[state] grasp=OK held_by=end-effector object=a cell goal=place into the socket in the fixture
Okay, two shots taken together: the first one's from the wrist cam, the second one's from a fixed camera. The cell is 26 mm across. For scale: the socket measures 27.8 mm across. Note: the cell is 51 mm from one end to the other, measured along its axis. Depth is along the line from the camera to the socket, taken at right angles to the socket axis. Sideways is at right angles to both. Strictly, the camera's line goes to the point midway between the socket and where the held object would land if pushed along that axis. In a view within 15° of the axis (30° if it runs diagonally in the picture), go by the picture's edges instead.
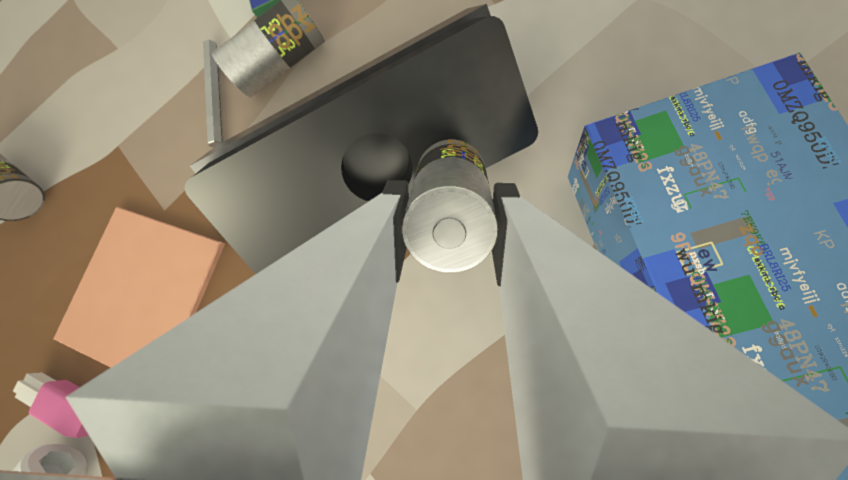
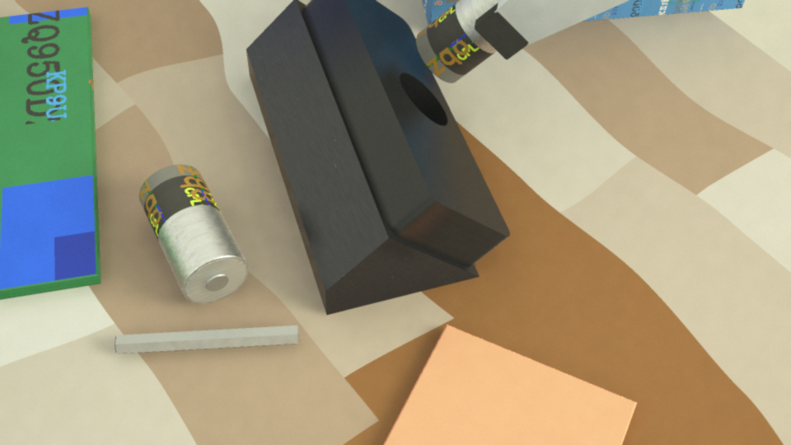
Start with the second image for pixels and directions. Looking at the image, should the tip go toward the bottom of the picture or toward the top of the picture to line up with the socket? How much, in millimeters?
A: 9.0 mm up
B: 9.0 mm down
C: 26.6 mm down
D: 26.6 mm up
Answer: B
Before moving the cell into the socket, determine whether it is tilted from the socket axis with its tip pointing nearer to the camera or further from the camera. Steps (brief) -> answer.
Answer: If it were straight, the cell would be seen about 74° from end-on
It's seen about 63° from end-on
Its rear end leans 74 - 63 = 11° nearer to the camera, so its tip points further from the camera
Final answer: Further
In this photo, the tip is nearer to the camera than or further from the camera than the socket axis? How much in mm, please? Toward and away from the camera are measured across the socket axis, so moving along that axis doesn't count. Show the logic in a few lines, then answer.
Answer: The second image: tip at (437, 57), socket at (424, 99)
The first image: tip at (451, 173), socket at (377, 169)
Let g be the gap along the axis, d the offset away from the second image's camera, and s the offset downward in the second image
s ≈ -9.0 mm
In the second image it looks 15.9 mm out along the axis: 0.95 g + 0.3 d = 15.9
In the first image it looks 27.6 mm across the axis (right is positive): 0.92 d - 0.38 s = 27.6
Solving: g = 8.4 mm, d = 26.3 mm
Final answer: Further, 26.3 mm
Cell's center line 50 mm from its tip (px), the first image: (449, 232)
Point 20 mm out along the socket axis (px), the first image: (379, 186)
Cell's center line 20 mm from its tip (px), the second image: (471, 30)
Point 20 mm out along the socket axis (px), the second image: (459, 66)
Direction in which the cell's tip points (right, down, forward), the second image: [-0.69, 0.46, 0.56]
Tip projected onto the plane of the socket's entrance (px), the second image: (423, 70)
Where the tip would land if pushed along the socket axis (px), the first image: (447, 167)
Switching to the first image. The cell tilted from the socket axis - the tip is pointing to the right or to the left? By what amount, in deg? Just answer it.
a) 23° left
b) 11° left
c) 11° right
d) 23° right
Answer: c
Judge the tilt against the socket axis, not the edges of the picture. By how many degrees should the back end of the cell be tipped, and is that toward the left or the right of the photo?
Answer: 11°, toward the right.
